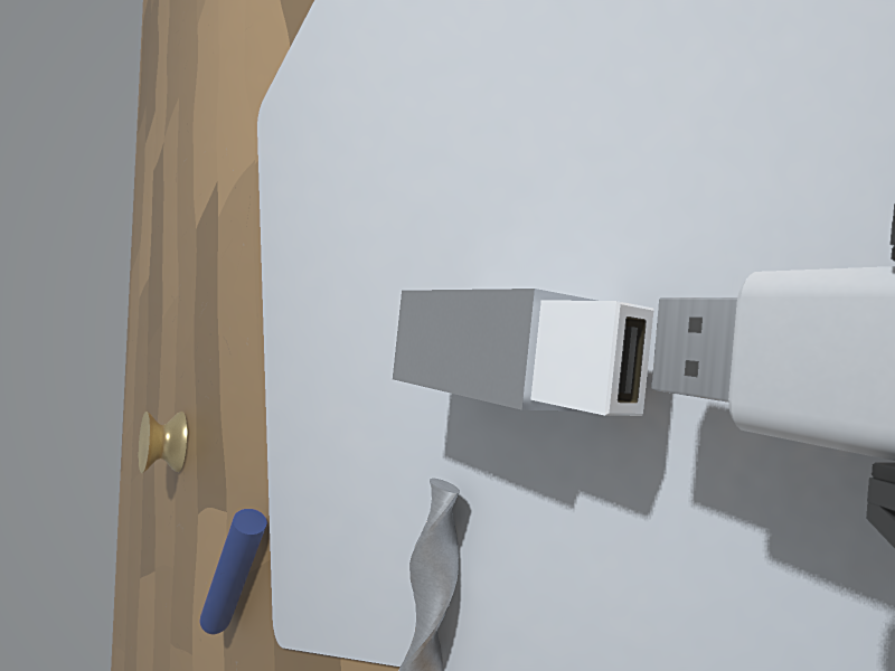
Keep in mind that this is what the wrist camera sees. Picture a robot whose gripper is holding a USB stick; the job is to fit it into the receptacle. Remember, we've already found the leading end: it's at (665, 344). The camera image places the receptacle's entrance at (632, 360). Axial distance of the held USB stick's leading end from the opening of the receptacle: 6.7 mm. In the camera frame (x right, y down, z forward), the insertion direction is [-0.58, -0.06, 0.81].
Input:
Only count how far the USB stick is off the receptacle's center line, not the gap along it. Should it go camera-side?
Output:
No.

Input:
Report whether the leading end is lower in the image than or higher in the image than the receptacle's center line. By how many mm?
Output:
higher, 3 mm

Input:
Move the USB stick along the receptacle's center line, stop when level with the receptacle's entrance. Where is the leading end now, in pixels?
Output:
(622, 341)

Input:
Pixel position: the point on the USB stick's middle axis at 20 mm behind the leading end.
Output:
(832, 357)

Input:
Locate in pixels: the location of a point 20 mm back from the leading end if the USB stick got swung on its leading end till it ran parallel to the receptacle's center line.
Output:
(837, 357)

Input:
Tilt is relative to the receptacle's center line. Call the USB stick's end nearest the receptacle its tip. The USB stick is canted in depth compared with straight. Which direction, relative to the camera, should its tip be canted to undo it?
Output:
Toward the camera

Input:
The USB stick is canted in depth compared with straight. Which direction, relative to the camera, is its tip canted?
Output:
Away from the camera

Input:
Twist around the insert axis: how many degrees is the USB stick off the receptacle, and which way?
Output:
2°, counterclockwise

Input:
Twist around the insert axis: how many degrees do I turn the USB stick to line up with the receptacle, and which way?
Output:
2°, clockwise

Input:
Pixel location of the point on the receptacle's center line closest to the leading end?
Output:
(674, 364)

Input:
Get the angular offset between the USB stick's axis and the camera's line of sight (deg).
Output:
53 degrees
